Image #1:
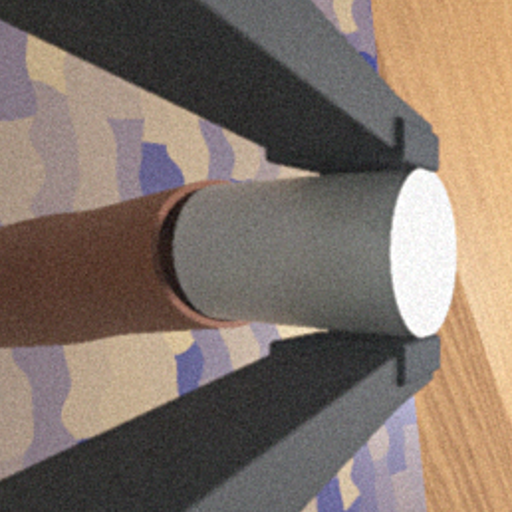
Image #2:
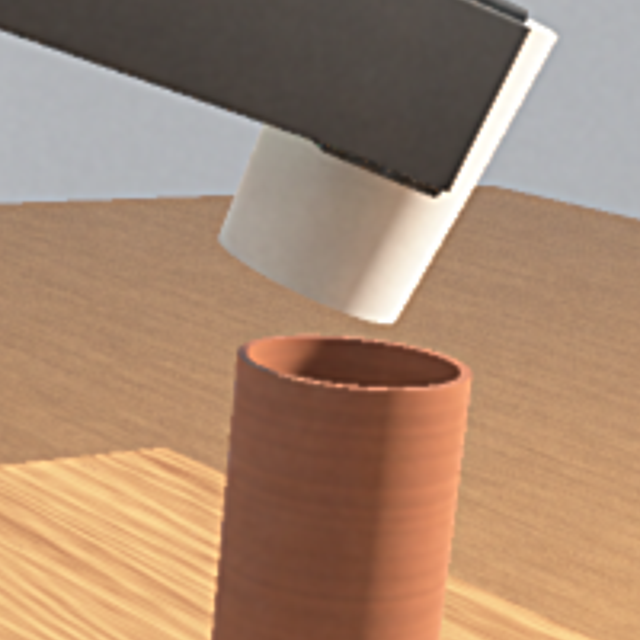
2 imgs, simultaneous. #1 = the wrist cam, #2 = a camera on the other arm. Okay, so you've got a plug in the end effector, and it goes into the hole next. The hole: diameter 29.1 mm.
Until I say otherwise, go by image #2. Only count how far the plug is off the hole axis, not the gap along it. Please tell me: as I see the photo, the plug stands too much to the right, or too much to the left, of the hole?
Too much to the left

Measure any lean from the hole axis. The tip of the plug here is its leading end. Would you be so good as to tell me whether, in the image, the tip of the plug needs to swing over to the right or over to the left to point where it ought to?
It needs to swing 20.0° over to the right.

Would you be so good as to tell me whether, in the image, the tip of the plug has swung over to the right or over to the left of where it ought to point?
It has swung 20.0° over to the left.

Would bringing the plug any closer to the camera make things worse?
Yes
